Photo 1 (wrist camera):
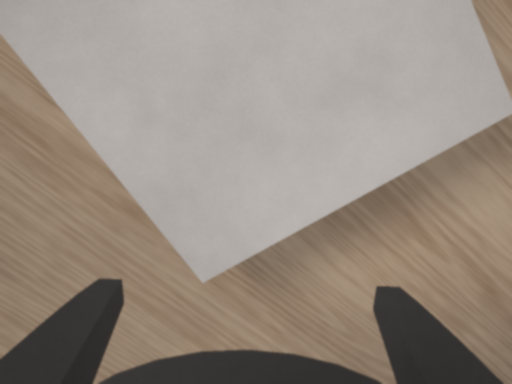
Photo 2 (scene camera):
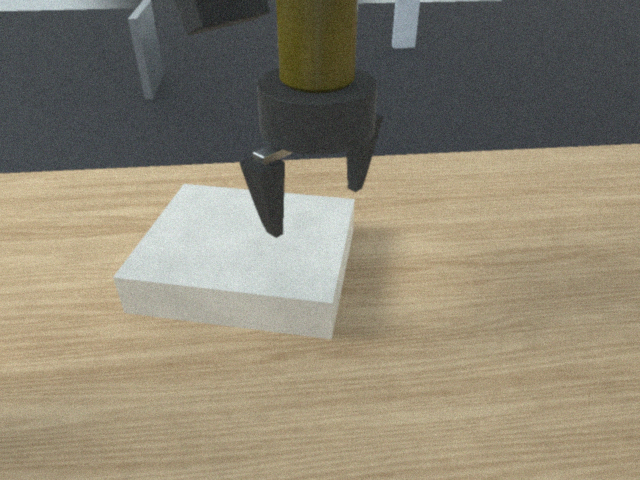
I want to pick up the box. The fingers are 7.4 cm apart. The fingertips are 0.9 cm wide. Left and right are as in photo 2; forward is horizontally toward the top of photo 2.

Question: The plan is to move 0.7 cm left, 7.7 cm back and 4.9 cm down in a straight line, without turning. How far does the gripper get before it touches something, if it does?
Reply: All the way
